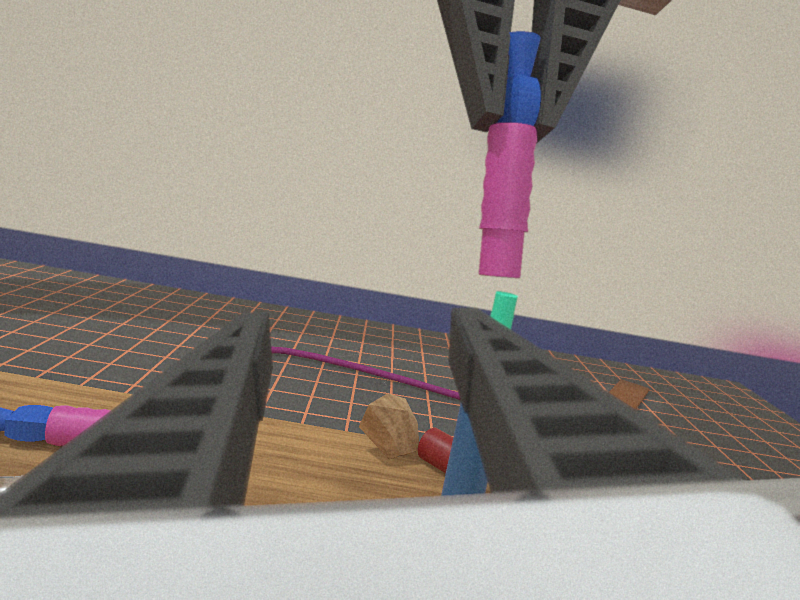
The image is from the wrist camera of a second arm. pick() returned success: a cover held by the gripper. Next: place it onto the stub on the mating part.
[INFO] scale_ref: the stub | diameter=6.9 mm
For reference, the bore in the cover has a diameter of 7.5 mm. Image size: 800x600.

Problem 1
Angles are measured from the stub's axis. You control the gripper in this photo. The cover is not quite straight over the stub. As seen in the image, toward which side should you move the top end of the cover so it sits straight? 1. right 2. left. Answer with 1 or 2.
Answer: 1
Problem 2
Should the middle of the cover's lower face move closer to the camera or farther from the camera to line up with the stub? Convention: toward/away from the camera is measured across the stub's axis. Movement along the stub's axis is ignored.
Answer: closer
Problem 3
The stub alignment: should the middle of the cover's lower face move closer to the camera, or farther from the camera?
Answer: closer
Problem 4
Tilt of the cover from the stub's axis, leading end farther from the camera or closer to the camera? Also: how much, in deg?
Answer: closer, 8.1°
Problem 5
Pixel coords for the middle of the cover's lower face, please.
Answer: (499, 276)
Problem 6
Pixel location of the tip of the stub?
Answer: (506, 294)
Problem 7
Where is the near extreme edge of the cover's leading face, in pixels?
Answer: (498, 277)
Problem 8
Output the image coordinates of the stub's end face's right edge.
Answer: (517, 296)
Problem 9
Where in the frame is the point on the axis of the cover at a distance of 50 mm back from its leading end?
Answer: (513, 117)
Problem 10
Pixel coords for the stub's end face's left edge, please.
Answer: (495, 291)
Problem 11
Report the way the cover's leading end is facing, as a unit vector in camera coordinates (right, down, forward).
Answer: [-0.08, 0.99, 0.06]
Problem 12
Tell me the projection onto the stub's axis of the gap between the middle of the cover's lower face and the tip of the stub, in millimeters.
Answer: 3.9 mm
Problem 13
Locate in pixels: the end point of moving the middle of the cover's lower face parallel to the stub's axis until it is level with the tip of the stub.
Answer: (496, 288)
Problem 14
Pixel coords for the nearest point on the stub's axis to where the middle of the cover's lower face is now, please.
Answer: (509, 282)
